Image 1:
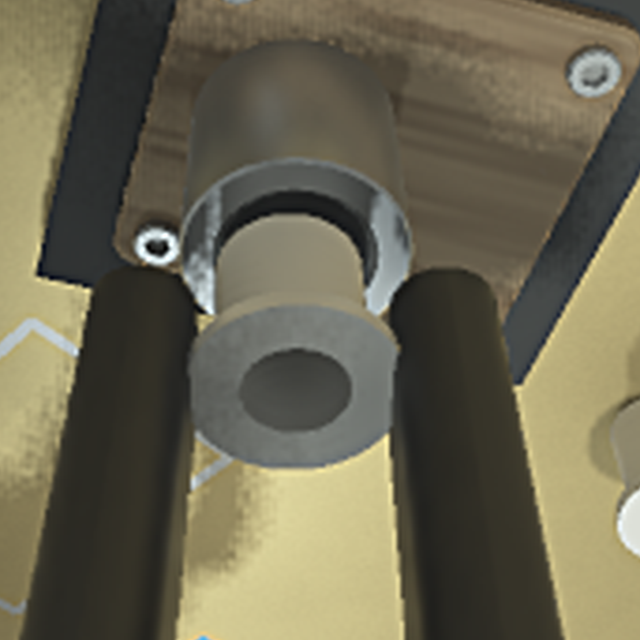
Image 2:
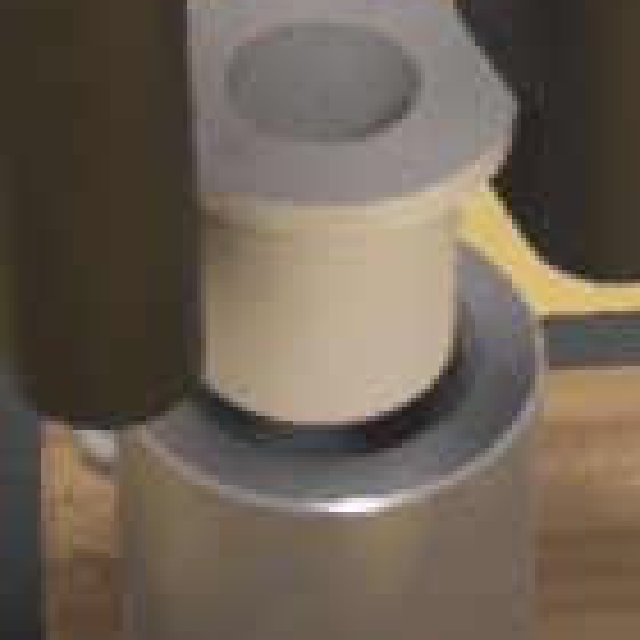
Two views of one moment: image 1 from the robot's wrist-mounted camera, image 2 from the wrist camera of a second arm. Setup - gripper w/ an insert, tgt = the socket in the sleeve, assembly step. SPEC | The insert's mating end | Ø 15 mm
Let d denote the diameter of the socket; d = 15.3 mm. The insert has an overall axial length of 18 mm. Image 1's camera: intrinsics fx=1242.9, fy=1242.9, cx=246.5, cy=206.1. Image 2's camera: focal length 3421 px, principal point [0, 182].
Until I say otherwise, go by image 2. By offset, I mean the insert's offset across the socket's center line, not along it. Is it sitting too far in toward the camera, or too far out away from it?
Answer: Too far in toward the camera
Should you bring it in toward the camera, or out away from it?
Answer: Out away from it
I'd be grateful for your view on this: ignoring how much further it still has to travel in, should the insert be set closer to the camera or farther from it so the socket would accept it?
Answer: farther
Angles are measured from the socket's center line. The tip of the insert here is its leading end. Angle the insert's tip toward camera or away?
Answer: away
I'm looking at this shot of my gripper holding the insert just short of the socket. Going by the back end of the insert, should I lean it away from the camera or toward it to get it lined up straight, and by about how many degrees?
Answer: Toward the camera, 2°
